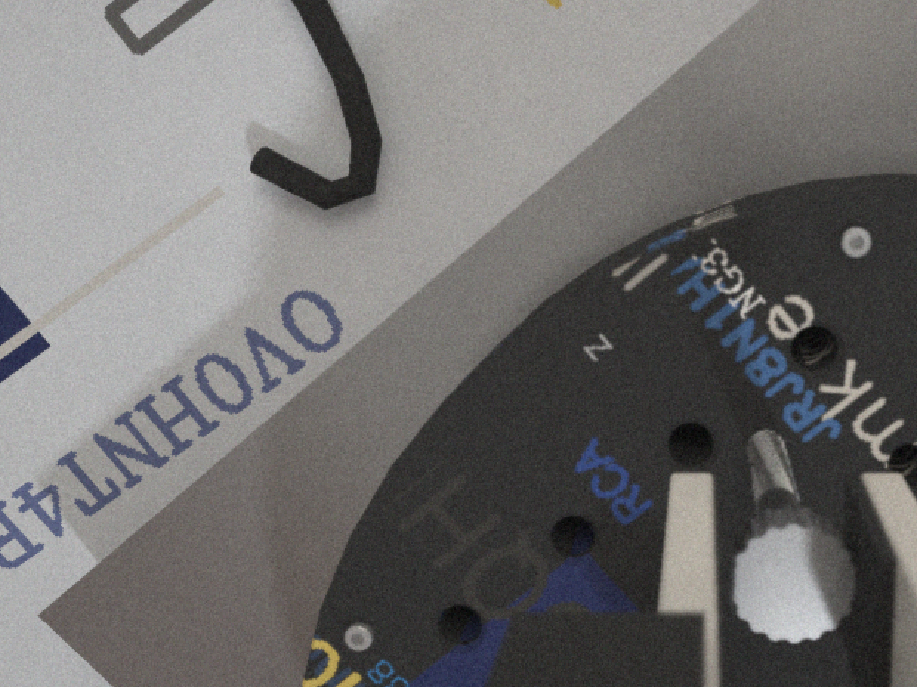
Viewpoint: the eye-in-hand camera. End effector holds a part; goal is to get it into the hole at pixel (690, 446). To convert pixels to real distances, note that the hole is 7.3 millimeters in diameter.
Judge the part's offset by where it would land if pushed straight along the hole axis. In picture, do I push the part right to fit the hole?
No
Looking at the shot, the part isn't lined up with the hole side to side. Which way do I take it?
Left
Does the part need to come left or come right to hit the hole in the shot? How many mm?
Left, 11.8 mm
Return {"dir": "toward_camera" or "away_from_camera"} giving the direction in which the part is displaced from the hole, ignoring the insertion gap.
{"dir": "away_from_camera"}
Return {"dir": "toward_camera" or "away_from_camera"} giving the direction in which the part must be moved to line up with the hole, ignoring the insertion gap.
{"dir": "toward_camera"}
